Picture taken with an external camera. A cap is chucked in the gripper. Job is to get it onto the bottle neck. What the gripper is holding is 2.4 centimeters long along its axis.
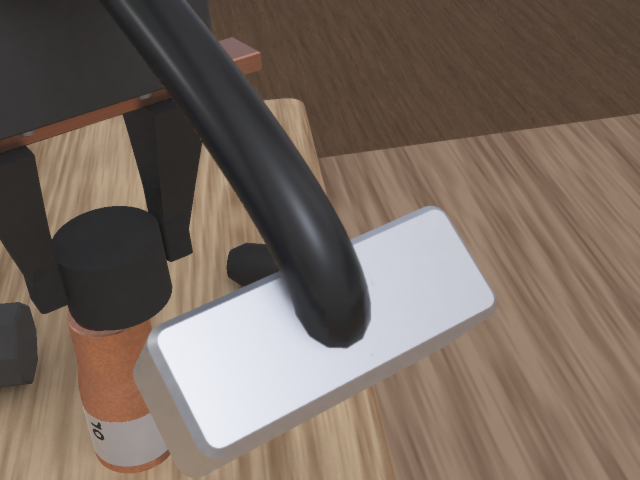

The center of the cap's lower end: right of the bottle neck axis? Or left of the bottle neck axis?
right

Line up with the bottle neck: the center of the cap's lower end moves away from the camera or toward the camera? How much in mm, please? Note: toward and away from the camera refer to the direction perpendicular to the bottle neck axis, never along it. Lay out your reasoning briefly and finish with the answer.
Leading end at (120, 296), bottle neck at (106, 309)
Gap along the axis ≈ 17.4 mm
Pushed straight on, it lands at (129, 336)
Its miss has a component of 31.8 px toward the camera
Scale that way ≈ 1.86 px/mm
Offset = 31.8 / 1.86 = 17.1 mm
Answer: 17.1 mm away

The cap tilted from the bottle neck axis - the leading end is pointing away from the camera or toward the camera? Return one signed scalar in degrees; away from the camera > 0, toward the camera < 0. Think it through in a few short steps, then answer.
Leading end at (120, 296)
20 mm back along its center line: (107, 246)
If it were straight, that would be at (110, 245)
The difference has a component of 0.4 px toward the camera
At about 1.83 px/mm, that's 0.4 / 1.83 = 0.2 mm
Its rear end leans asin(0.2 / 20) = 1° that way, so its leading end points away from the camera
Answer: 1

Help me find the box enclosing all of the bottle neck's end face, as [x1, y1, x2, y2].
[68, 285, 145, 334]

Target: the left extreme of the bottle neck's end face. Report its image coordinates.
(68, 318)

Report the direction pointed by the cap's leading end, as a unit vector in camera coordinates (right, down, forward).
[0.07, 0.80, 0.60]

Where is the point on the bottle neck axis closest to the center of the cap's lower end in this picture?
(97, 269)

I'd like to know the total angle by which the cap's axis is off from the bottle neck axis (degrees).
2
